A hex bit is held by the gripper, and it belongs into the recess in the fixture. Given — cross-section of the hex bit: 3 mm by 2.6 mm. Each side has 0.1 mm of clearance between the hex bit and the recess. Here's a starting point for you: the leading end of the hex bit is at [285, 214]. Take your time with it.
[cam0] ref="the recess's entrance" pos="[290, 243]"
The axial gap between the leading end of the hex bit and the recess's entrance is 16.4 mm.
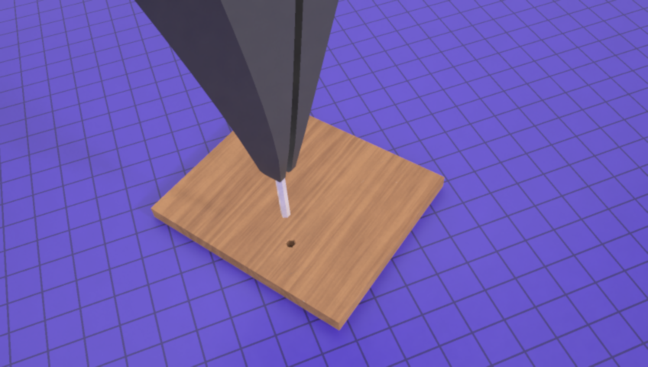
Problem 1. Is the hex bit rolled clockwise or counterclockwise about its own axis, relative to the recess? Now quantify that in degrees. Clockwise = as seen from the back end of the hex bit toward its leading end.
Unclear from this view: somewhere between 13° clockwise and 19° counterclockwise. A closer look or another angle would help.
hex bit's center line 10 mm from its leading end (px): [282, 195]
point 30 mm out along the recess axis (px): [281, 188]
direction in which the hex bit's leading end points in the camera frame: [0.05, 0.64, 0.77]
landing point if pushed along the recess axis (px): [290, 243]
